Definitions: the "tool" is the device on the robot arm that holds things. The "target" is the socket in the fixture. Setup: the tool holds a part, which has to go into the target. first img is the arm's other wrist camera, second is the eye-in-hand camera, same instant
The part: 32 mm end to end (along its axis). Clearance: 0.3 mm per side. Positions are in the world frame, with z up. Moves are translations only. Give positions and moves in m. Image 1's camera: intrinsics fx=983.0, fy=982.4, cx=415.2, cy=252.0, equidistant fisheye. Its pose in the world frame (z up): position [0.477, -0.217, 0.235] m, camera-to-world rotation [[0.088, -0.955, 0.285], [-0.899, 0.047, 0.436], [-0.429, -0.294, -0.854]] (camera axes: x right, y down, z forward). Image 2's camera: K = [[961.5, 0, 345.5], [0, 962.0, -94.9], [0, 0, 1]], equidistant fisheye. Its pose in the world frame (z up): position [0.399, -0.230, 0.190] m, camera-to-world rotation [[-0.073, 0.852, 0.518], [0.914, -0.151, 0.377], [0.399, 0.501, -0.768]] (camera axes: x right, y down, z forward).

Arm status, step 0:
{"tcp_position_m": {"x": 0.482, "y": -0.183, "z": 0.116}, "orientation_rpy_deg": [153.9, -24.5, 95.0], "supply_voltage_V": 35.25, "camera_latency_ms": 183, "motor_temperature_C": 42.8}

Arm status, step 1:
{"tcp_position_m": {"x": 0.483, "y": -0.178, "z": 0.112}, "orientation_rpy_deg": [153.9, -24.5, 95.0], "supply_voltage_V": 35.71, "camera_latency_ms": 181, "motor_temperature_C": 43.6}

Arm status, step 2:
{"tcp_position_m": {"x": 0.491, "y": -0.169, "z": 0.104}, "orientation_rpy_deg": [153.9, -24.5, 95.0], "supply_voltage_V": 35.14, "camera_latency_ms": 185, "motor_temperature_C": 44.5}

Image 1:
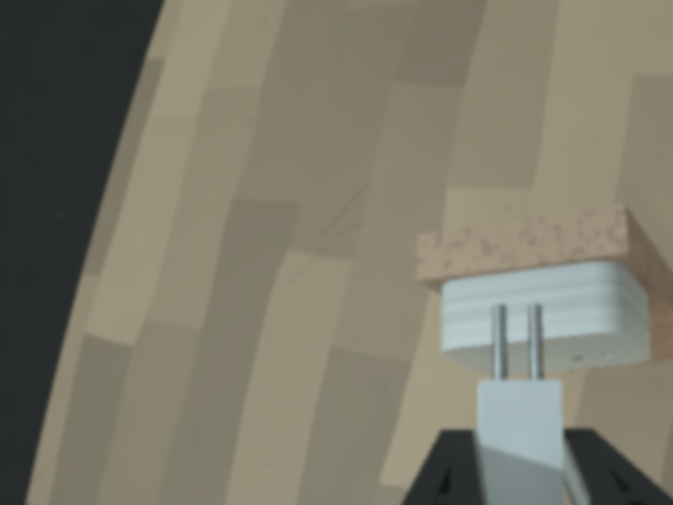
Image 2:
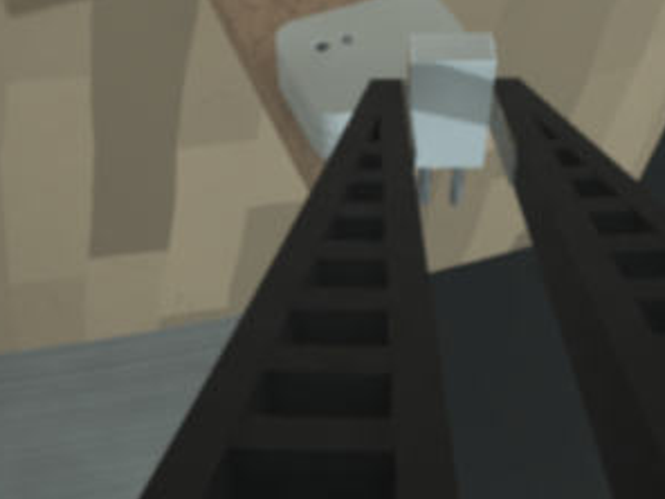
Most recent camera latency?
185 ms
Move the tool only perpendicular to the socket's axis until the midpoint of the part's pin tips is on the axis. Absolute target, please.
{"x": 0.491, "y": -0.168, "z": 0.061}
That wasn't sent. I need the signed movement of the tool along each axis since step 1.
{"x": 0.008, "y": 0.009, "z": -0.008}
